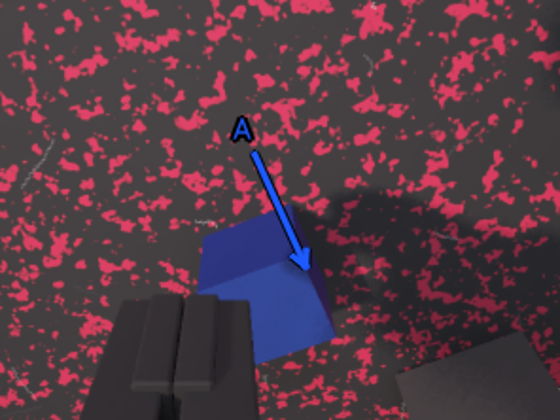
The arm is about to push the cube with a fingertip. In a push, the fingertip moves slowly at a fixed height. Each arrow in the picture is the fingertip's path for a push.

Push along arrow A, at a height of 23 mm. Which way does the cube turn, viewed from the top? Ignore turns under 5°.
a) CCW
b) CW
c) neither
b
